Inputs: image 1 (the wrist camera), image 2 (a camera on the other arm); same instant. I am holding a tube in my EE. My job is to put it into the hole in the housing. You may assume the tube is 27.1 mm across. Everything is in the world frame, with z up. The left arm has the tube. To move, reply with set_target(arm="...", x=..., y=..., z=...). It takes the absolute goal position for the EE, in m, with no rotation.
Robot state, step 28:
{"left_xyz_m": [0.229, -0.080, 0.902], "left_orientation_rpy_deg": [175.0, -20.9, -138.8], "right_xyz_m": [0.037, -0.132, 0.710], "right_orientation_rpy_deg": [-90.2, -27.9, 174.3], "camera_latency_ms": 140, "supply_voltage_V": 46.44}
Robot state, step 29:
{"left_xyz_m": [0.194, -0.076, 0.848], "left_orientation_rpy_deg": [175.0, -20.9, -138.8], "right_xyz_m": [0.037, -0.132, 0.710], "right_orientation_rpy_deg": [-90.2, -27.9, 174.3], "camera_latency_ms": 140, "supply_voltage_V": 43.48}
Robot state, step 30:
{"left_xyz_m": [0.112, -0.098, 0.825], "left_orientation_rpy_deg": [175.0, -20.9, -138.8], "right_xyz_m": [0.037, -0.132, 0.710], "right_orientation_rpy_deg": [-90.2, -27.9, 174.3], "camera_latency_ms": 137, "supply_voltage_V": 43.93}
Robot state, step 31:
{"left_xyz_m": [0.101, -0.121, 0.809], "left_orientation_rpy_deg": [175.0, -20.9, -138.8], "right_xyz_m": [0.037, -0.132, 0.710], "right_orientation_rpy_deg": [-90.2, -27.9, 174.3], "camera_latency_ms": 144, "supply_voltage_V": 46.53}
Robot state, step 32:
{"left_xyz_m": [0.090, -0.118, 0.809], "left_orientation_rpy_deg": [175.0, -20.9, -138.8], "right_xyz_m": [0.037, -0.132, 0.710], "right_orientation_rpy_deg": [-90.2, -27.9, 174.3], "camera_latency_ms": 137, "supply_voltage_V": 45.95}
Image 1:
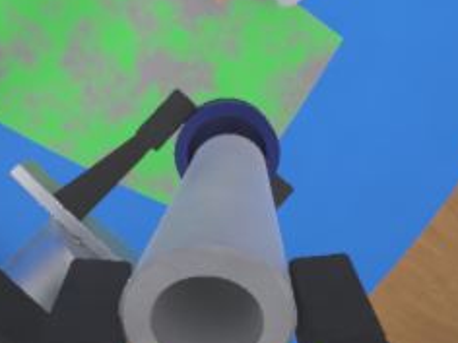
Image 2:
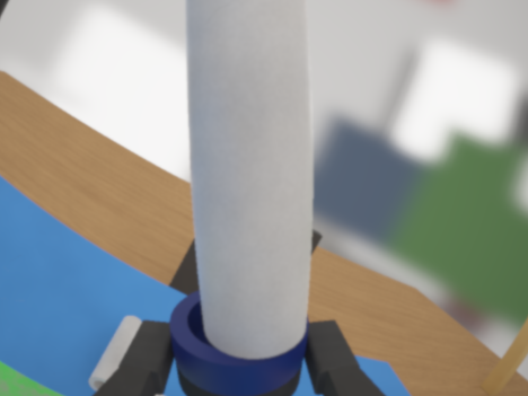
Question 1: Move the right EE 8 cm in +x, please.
set_target(arm="right", x=0.117, y=-0.132, z=0.710)
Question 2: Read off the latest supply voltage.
45.95 V
